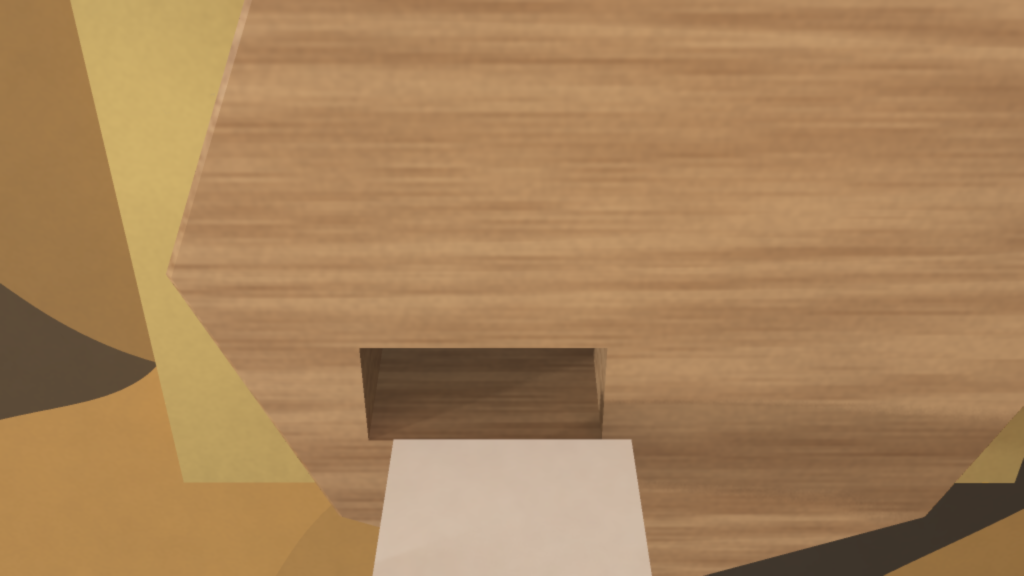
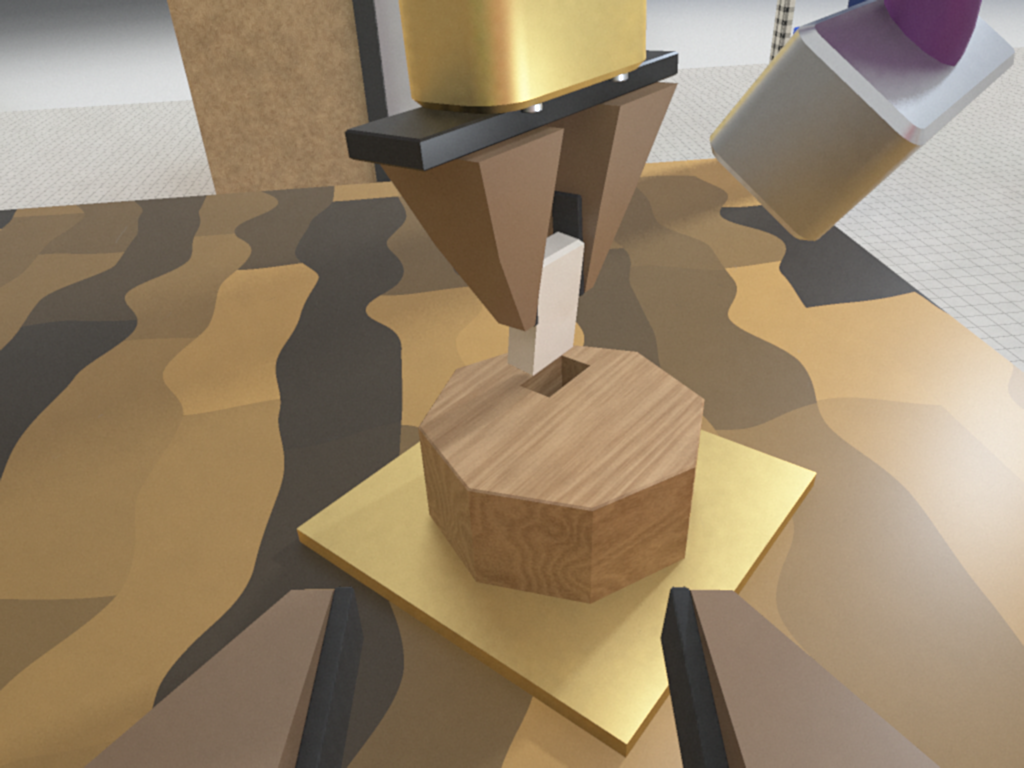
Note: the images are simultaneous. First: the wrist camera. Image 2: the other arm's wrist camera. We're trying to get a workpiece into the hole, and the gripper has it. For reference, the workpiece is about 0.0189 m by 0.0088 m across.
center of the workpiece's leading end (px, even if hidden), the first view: [512, 474]
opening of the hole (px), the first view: [484, 395]
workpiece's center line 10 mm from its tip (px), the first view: [512, 558]
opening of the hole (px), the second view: [555, 375]
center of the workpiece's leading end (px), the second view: [540, 358]
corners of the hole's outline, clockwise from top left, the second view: [519, 385], [561, 355], [590, 365], [549, 397]
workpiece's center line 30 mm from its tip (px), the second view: [548, 262]
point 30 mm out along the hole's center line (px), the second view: [554, 279]
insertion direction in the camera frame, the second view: [0.04, 0.84, 0.54]
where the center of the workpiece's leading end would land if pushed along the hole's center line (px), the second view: [540, 375]
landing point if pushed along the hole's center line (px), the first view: [512, 426]
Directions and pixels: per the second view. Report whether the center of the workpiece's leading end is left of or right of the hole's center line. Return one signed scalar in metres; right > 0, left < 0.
-0.0043
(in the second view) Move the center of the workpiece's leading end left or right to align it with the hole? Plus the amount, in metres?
right, 0.0043 m
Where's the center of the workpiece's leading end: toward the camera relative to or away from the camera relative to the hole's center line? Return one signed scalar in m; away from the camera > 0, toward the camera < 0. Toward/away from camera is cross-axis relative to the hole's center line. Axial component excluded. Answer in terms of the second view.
0.0002
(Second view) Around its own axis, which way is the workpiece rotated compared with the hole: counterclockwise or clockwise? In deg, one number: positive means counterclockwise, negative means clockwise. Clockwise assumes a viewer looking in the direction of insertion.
0
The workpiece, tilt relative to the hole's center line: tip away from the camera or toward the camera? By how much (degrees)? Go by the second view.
away, 4 degrees
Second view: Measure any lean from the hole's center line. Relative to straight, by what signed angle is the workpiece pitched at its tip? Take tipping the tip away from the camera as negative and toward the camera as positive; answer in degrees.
-4°
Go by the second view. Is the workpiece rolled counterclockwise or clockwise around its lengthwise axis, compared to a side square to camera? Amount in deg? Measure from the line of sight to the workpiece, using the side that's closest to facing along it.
clockwise, 34 degrees
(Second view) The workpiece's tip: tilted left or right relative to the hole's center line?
left
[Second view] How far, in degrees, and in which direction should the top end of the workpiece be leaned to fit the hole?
5° to the left
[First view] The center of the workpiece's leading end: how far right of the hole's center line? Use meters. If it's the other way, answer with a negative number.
0.0025
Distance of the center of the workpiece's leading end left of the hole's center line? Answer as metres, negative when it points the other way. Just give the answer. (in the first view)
-0.0025
